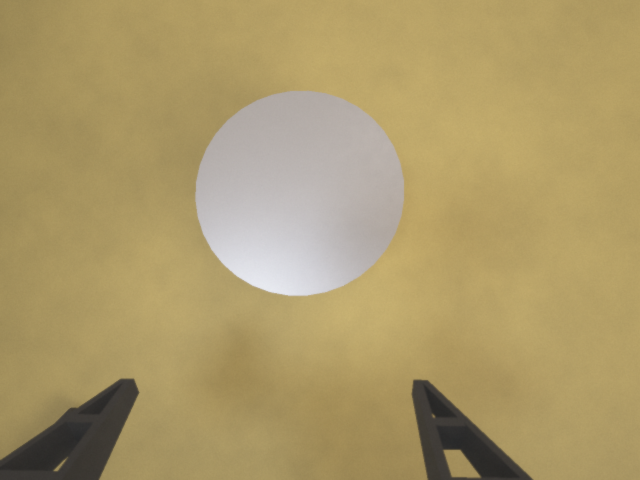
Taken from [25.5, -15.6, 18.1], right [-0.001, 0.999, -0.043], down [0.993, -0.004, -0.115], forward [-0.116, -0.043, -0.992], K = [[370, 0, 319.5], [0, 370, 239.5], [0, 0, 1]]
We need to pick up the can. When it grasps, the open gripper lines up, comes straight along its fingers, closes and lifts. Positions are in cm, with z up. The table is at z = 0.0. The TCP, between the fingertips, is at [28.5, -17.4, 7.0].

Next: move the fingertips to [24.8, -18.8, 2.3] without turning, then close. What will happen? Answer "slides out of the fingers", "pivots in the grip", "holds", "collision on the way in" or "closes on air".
collision on the way in

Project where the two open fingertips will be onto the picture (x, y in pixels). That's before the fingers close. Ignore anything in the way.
[167, 267] and [354, 266]
